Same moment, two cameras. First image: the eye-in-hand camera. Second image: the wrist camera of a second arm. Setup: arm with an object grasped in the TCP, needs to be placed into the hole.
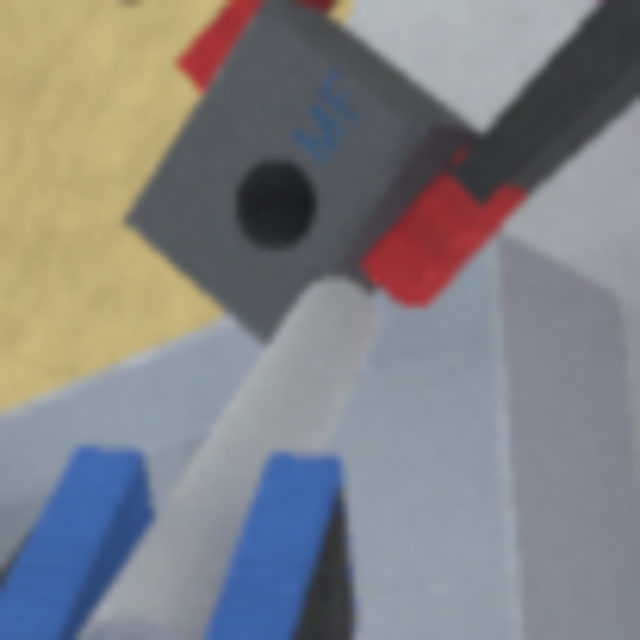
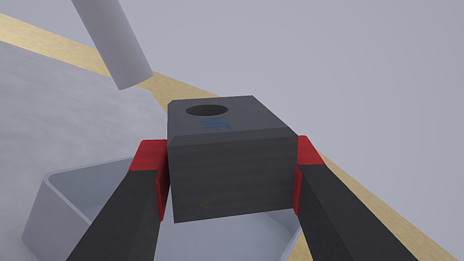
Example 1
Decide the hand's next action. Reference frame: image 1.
Tilt the object's back end 13° up in the image and 15° away from the camera, pivoting on its tip. Move the object 15.7 mm up in the image and 13.8 mm away from the camera. Then push it straight in.
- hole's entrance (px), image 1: (275, 204)
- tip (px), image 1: (336, 319)
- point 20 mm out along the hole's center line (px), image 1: (209, 199)
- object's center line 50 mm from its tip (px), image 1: (268, 441)
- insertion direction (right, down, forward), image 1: [0.23, 0.07, 0.97]
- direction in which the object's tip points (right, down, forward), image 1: [-0.03, -0.16, 0.99]
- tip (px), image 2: (136, 82)
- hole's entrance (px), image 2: (207, 109)
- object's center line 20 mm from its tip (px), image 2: (103, 16)
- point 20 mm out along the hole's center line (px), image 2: (204, 42)
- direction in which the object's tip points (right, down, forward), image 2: [0.36, 0.87, 0.34]
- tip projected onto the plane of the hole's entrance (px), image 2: (140, 110)
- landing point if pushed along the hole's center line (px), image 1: (362, 317)
